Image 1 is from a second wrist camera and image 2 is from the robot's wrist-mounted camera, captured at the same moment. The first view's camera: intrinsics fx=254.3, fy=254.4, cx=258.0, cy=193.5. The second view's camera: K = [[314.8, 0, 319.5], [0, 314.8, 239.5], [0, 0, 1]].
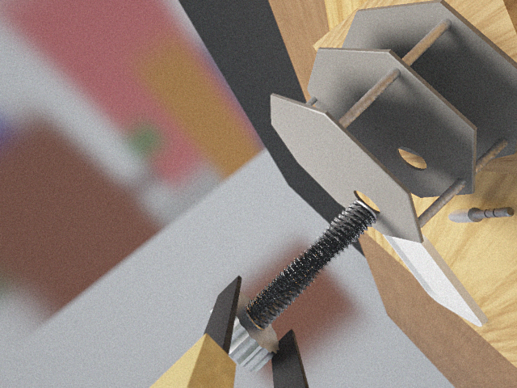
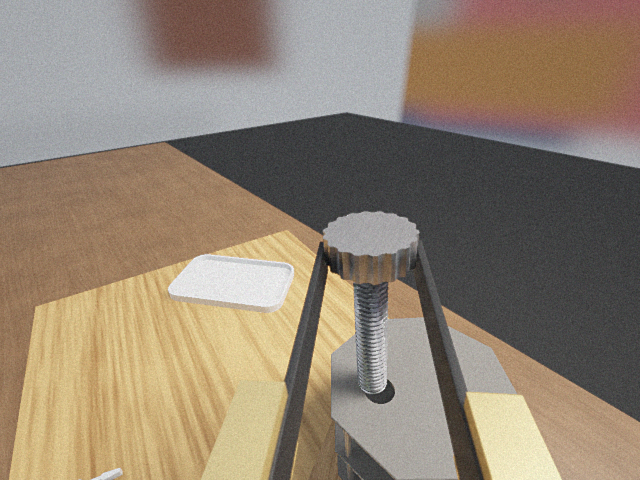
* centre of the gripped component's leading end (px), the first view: x=366, y=209
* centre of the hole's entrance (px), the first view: x=366, y=202
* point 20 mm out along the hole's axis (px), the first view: x=343, y=223
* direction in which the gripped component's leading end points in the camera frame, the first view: [0.72, -0.70, 0.00]
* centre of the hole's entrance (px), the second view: x=379, y=389
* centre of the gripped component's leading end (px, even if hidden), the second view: x=372, y=382
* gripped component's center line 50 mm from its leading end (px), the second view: x=371, y=328
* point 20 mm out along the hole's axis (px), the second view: x=379, y=369
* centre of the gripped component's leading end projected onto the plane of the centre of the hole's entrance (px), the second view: x=372, y=384
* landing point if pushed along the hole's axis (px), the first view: x=368, y=207

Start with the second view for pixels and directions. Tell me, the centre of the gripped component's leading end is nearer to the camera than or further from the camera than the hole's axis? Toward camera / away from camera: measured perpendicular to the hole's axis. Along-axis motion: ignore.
further

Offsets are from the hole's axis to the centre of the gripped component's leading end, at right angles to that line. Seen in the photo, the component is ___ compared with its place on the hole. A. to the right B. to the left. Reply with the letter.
B

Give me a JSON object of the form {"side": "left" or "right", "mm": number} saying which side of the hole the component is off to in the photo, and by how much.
{"side": "left", "mm": 4.9}

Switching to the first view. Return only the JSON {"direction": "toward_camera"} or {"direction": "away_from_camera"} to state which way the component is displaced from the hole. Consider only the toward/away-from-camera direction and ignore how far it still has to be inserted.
{"direction": "away_from_camera"}

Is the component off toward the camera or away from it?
away
